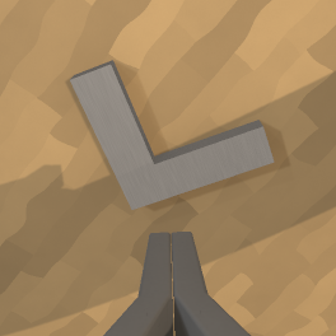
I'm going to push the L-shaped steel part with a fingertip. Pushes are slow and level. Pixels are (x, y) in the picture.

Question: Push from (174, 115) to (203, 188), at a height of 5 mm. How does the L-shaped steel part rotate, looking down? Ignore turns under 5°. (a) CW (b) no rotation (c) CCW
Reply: a
